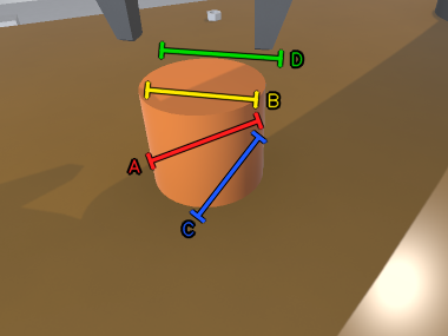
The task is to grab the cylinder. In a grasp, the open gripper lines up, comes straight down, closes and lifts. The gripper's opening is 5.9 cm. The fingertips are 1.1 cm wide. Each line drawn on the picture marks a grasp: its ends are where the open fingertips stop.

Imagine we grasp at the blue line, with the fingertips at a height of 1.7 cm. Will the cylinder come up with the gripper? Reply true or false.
false
